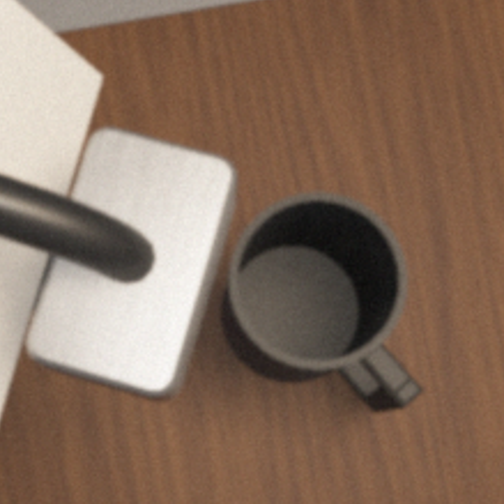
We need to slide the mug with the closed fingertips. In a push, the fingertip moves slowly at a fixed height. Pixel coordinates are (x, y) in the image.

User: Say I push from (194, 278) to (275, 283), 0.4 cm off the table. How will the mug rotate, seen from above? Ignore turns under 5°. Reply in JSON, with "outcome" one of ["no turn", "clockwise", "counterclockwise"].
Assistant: {"outcome": "clockwise"}
